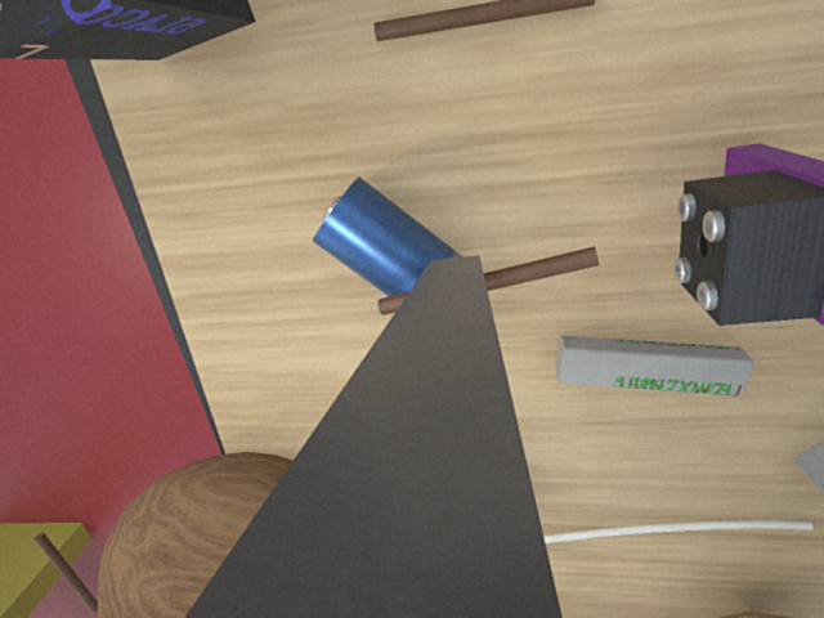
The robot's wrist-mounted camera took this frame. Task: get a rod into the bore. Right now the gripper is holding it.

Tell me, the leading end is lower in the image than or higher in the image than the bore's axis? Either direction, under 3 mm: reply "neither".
neither

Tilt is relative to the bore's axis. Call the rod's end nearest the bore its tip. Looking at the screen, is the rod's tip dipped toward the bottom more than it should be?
No

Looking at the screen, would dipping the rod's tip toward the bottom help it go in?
Yes

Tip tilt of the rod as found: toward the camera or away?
As found, the tip is tilted 11° toward the camera.

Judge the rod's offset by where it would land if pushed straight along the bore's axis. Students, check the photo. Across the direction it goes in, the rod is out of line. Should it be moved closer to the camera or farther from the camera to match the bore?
Farther

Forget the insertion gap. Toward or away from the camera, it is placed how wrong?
Too much toward the camera
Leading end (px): [597, 255]
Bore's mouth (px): [701, 245]
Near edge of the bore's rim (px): [706, 245]
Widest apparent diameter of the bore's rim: 22 px
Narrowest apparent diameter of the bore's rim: 9 px
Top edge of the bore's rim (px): [701, 234]
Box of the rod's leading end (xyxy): [595, 245, 599, 265]
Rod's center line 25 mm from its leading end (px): [501, 278]
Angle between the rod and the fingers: 96°
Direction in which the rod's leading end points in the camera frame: [0.91, -0.21, -0.36]
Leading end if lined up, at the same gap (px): [596, 257]
